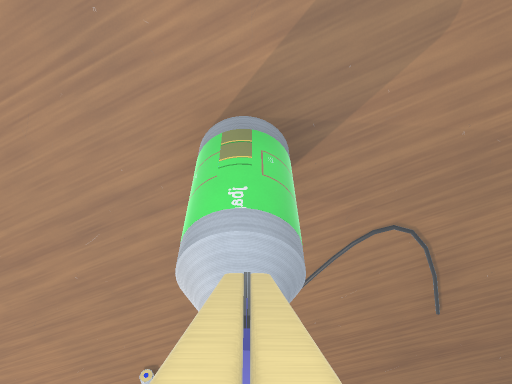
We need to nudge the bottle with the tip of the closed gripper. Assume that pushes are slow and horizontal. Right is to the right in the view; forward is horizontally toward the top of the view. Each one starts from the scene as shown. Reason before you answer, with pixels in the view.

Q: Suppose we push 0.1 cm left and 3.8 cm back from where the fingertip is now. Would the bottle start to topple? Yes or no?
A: Center of mass: [242, 217]
Path: [247, 278] to [246, 339]
The push is 11.9 cm up, and the edge of the base is 2.8 cm past the center of mass.
Tipping takes table friction over about 0.2, and most tables have more.
Answer: Yes

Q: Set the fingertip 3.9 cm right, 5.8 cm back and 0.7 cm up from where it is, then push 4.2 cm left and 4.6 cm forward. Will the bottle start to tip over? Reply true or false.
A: Center of mass: [242, 217]
Path: [342, 380] to [238, 318]
The push is 12.6 cm up, and the edge of the base is 2.8 cm past the center of mass.
Tipping takes table friction over about 0.2, and most tables have more.
Answer: true
